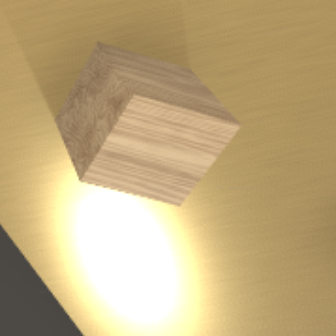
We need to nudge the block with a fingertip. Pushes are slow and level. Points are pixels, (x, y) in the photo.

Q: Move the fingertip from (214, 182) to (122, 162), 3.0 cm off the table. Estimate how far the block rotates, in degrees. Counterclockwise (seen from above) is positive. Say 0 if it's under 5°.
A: -42
